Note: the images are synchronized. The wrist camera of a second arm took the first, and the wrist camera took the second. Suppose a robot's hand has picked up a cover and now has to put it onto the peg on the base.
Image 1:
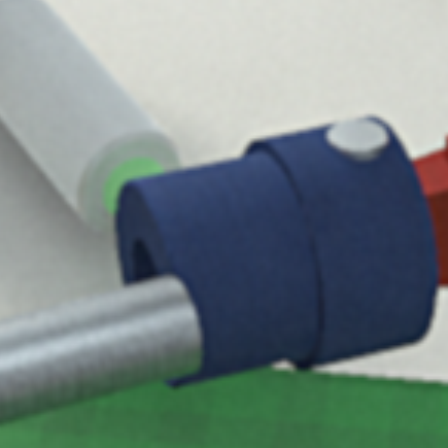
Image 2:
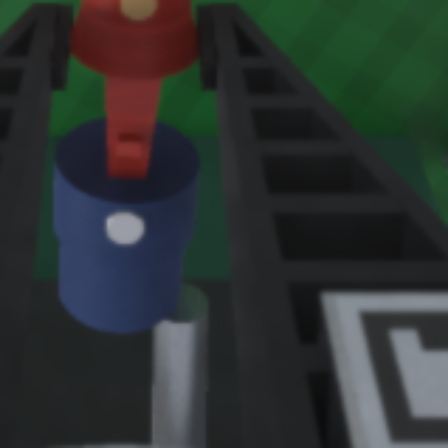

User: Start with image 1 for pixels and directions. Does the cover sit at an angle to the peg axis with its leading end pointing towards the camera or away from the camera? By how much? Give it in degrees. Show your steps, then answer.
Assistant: Leading end at (147, 285)
20 mm back along its center line: (358, 238)
If it were straight, that would be at (353, 232)
The difference has a component of 3.7 px towards the camera
At about 4.35 px/mm, that's 3.7 / 4.35 = 0.9 mm
Its tail end leans asin(0.9 / 20) = 3° that way, so its leading end points away from the camera
Answer: 3° away

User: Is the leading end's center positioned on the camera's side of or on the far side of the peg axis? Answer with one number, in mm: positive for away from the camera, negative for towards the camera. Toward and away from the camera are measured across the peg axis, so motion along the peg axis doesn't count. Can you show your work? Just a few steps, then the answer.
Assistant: Image 1: leading end at (147, 285), peg at (181, 324)
Image 2: leading end at (119, 287), peg at (180, 303)
Let g be the gap along the axis, d the offset away from image 1's camera, and s the offset downward in image 1
s ≈ -3.8 mm
In image 1 it looks -2.0 mm out along the axis: 0.95 g - 0.3 d = -2.0
In image 2 it looks -9.2 mm across the axis (right is positive): -0.8 d + 0.6 s = -9.2
Solving: g = 0.6 mm, d = 8.6 mm
Answer: 8.6

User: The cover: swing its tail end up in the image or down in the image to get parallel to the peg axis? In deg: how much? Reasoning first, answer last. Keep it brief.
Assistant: Leading end at (147, 285)
20 mm back along its center line: (358, 238)
If it were straight, that would be at (353, 232)
The difference has a component of 7.9 px down in the image
At about 11.31 px/mm, that's 7.9 / 11.31 = 0.7 mm
Its tail end leans asin(0.7 / 20) = 2° that way, so its leading end points up in the image
Answer: 2° up
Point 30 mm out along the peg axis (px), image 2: (183, 128)
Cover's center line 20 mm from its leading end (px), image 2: (126, 174)
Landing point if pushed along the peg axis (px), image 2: (119, 291)
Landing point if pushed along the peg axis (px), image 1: (141, 287)
